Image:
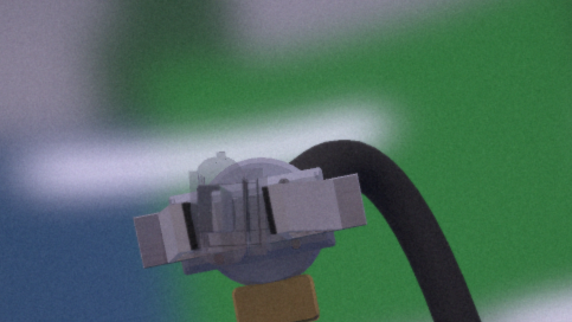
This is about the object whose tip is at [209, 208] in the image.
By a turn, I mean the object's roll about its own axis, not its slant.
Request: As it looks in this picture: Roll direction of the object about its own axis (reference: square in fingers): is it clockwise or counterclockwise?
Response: Clockwise

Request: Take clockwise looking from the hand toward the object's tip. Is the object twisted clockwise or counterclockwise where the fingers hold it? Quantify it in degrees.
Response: Counterclockwise, 8°

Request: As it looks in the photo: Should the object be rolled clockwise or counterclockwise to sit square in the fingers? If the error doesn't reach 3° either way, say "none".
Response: Counterclockwise
